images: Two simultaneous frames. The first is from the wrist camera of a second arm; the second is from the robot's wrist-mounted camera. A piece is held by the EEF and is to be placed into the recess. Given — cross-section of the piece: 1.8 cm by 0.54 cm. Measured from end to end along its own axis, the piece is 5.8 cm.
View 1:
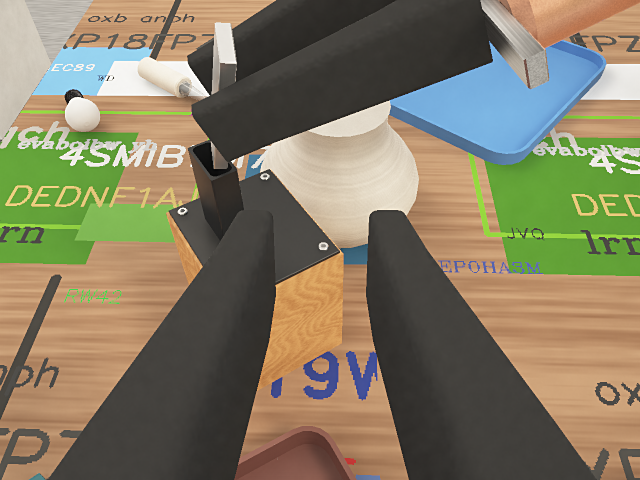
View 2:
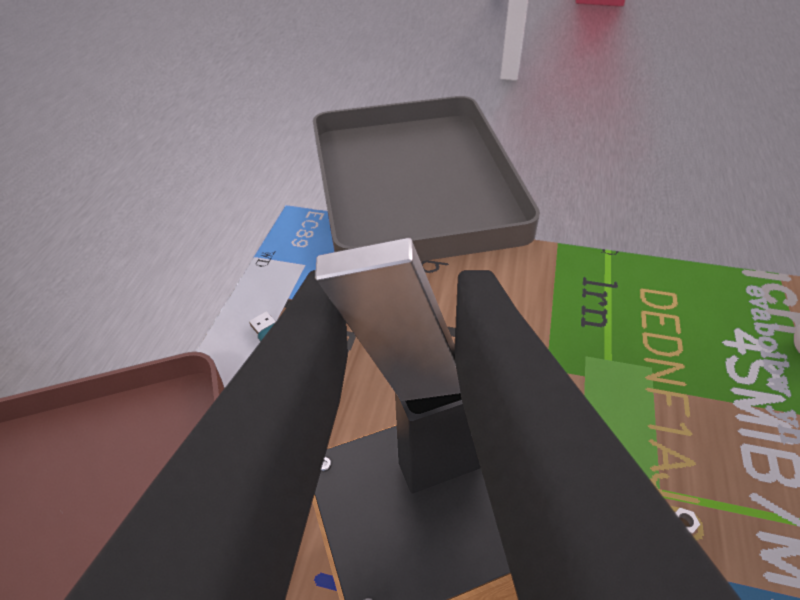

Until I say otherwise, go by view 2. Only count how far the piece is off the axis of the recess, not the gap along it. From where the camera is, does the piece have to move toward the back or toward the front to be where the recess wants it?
back

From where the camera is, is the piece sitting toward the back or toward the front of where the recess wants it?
front

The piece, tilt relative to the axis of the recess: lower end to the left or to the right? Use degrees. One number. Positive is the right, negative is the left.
13

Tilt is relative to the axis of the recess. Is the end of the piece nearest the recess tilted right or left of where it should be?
right

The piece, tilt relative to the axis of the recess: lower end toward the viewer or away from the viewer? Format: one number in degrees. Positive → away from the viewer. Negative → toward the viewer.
11

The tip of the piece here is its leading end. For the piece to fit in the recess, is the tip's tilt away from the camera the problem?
Yes

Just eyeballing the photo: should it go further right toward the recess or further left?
It should go further right.

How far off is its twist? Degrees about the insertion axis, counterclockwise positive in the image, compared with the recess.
-21
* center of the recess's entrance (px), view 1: (211, 158)
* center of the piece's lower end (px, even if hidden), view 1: (218, 151)
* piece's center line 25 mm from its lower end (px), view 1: (221, 110)
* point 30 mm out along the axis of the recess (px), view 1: (199, 97)
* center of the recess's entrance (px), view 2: (443, 389)
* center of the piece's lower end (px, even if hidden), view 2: (433, 387)
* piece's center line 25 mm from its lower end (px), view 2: (408, 342)
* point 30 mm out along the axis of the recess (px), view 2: (448, 316)
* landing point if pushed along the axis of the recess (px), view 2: (433, 400)
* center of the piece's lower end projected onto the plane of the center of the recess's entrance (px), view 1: (220, 162)

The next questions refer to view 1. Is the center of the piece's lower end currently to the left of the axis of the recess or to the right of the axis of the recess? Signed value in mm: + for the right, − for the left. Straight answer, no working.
3.2

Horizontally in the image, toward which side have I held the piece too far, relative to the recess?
The right.
